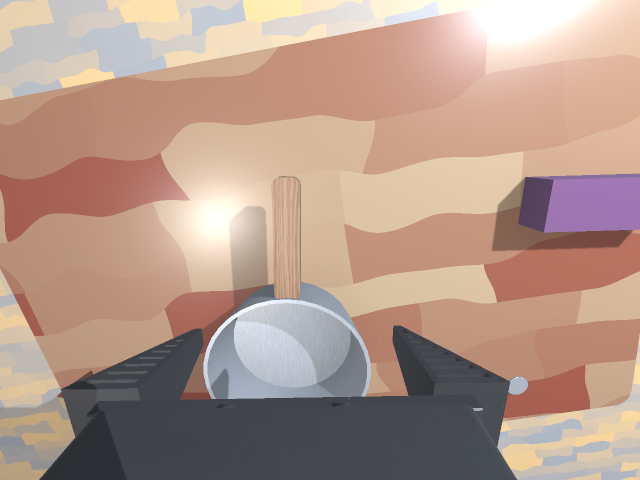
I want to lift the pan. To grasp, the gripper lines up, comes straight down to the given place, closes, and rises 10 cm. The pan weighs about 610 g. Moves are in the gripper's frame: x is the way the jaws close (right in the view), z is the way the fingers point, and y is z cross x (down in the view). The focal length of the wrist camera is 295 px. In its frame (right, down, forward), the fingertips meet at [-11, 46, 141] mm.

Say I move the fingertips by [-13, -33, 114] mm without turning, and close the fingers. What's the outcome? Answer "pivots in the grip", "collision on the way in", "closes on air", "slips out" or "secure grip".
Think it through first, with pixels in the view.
Open fingertips: [233, 219] and [344, 218]
Their height above the table: 48 mm
Way in: clear.
The fingers overlap it by 6 mm from their tips.
Width at the pads: 21 mm
Once gripped, the pads press on it head-on.
Weight: about 610 g
Center of mass: [291, 344], 138 mm horizontally from the middle of where it's gripped
That's more twist than the pads can resist.
Answer: pivots in the grip

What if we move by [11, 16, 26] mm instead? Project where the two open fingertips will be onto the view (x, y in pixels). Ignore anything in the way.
[242, 333] and [399, 331]

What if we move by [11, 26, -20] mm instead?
[217, 414] and [425, 410]
